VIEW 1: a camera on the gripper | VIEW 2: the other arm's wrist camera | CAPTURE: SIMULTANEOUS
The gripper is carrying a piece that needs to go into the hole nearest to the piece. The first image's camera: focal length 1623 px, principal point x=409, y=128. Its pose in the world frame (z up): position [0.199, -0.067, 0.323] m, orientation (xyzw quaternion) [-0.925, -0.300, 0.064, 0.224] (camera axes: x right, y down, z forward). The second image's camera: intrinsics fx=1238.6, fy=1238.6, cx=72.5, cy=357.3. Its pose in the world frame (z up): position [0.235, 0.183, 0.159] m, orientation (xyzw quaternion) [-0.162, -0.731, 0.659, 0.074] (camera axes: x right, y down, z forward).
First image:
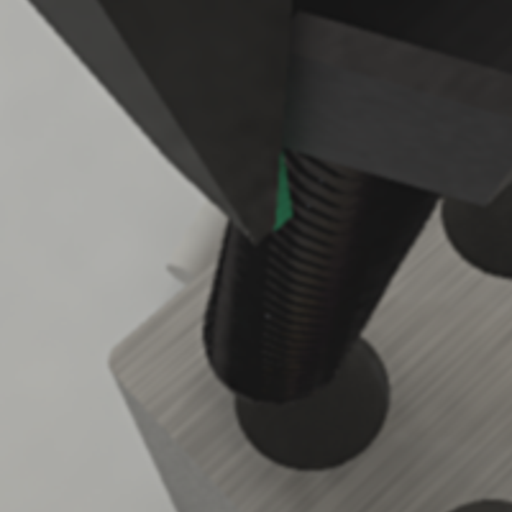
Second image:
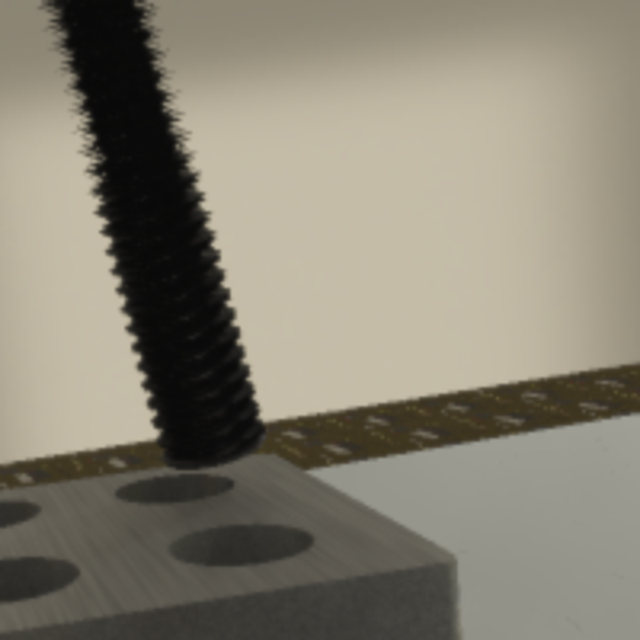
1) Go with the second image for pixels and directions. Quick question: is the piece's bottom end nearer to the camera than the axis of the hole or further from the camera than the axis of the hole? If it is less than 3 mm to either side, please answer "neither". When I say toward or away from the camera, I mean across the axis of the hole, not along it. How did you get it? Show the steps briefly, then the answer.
The second image: tip at x=214, y=450, hole at x=174, y=488
The first image: tip at x=273, y=338, hole at x=312, y=394
Let g be the gap along the axis, d the offset away from the second image's camera, and s the offset to the right in the second image
s ≈ 7.8 mm
In the second image it looks 6.0 mm out along the axis: 0.97 g + 0.23 d = 6.0
In the first image it looks -4.2 mm across the axis (right is positive): -0.93 d - 0.37 s = -4.2
Solving: g = 5.9 mm, d = 1.4 mm
Answer: neither
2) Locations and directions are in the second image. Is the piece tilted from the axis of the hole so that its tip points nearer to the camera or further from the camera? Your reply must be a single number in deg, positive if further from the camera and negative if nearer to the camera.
6
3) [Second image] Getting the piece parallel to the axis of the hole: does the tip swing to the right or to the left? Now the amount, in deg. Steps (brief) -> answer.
Tip at x=214, y=450
50 mm back along its center line: x=143, y=179
If it were straight, that would be at x=188, y=169
The difference has a component of 45.1 px to the left
At about 5.82 px/mm, that's 45.1 / 5.82 = 7.7 mm
Its upper end leans asin(7.7 / 50) = 9° that way, so its tip points to the right
Answer: 9 degrees left
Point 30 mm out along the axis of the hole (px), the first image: x=302, y=318
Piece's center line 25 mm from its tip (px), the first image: x=294, y=286
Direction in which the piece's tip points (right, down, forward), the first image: [-0.18, 0.37, 0.91]
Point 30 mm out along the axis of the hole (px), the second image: x=158, y=322
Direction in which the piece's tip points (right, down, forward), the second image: [0.27, 0.94, 0.20]
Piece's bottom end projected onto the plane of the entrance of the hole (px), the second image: x=217, y=482
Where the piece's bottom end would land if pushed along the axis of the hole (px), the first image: x=276, y=352
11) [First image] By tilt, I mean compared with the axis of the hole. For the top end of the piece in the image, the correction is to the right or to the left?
left
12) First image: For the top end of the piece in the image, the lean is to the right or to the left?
right
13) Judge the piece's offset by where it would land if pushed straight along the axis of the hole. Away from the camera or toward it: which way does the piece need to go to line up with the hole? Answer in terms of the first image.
toward
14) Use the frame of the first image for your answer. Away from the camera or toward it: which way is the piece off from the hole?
away
